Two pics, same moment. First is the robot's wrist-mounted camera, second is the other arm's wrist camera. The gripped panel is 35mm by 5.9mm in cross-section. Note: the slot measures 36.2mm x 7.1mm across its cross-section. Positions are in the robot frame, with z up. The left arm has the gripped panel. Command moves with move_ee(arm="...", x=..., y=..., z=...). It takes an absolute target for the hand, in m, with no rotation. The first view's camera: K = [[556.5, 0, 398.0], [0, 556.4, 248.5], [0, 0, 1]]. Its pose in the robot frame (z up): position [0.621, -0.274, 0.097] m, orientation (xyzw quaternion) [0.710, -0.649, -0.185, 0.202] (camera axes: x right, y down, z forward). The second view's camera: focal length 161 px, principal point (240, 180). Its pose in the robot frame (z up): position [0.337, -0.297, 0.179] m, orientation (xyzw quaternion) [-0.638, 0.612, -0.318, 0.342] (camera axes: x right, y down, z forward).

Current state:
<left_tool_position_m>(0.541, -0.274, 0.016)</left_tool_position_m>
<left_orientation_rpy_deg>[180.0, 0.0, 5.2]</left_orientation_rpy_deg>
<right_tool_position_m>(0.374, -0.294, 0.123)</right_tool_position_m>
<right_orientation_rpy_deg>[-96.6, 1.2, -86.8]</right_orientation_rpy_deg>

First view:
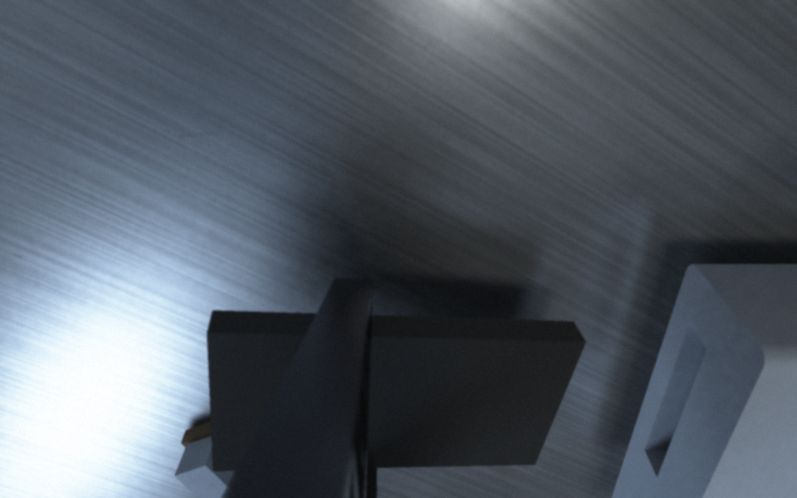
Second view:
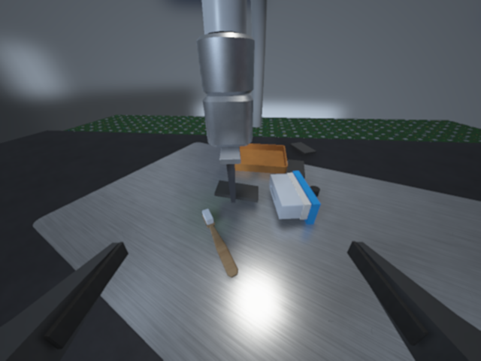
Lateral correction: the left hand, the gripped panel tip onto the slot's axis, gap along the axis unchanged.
move_ee(arm="left", x=0.541, y=-0.274, z=0.018)

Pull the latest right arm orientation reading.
[-96.6, 1.2, -86.8]

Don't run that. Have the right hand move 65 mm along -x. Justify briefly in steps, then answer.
Now at (0.374, -0.294, 0.123)
Move by (-0.065, 0.000, 0.000)
x: 0.374 - 0.065 = 0.309
y: -0.294 + 0.000 = -0.294
z: 0.123 + 0.000 = 0.123
Answer: move_ee(arm="right", x=0.309, y=-0.294, z=0.123)
